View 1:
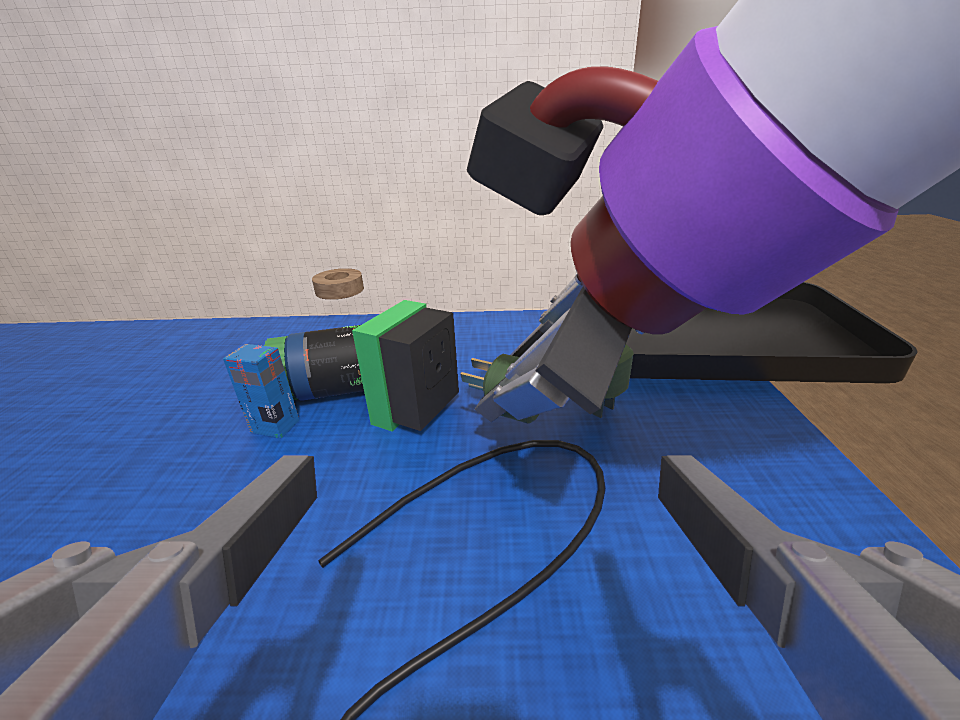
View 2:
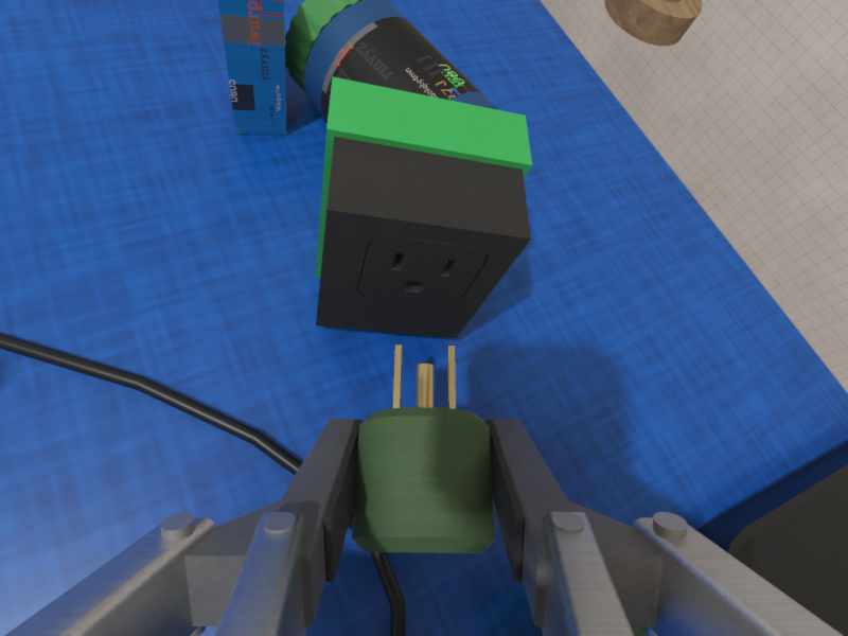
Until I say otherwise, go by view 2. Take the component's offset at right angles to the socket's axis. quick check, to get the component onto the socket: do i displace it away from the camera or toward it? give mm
toward the camera, 9.7 mm

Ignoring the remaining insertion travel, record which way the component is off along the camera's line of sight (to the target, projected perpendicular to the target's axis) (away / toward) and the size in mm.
Away, 9.7 mm

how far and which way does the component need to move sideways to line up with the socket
1.4 mm left

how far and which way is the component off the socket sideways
1.4 mm right

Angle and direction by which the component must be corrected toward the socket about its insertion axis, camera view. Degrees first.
14° clockwise
